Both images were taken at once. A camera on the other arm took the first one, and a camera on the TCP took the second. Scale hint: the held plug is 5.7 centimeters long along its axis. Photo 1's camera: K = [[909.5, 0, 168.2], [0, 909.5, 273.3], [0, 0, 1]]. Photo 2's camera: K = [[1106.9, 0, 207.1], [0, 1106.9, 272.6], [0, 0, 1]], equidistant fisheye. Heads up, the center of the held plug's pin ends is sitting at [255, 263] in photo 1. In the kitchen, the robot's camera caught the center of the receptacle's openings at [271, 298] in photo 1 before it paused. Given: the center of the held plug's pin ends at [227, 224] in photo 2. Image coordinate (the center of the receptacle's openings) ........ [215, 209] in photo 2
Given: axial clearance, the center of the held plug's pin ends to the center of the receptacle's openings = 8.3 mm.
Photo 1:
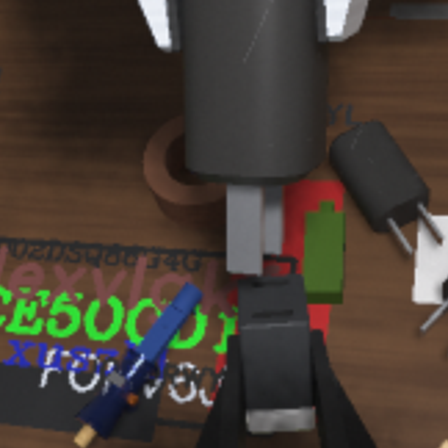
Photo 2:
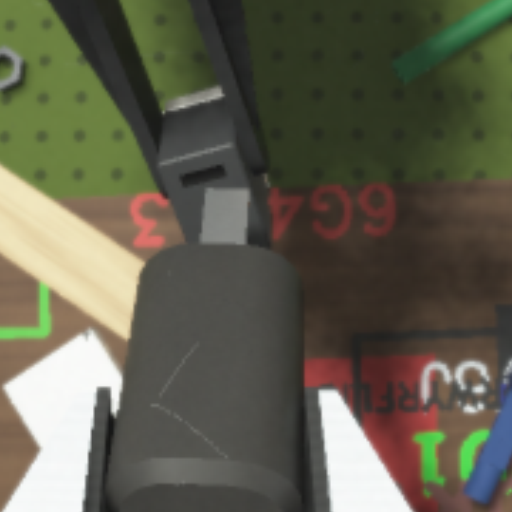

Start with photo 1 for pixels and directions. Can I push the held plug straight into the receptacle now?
No. Swing the held plug's rear end 5 deg to the left and 7 deg toward the viewer, pivoting on its tip. Roll it 18 deg anticlockwise, as seen from its rear end. Shift the held plug 2.5 mm to the right and 1.6 mm away from the viewer. Then push it straight in.
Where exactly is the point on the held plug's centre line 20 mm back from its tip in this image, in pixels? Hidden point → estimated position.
[256, 156]
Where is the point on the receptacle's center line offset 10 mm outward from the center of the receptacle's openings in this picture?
[268, 250]
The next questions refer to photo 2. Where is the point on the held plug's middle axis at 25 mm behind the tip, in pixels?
[217, 342]
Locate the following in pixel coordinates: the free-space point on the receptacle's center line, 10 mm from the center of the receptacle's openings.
[214, 243]
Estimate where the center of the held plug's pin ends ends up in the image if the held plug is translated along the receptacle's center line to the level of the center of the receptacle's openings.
[227, 196]
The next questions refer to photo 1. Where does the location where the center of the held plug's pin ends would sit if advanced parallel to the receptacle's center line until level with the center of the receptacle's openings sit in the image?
[258, 303]
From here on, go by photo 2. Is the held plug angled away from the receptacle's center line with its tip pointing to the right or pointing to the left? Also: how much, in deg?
Right, 2 deg
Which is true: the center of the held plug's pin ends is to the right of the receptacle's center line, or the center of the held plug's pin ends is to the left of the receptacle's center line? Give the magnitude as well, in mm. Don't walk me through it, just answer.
Right, 1.9 mm
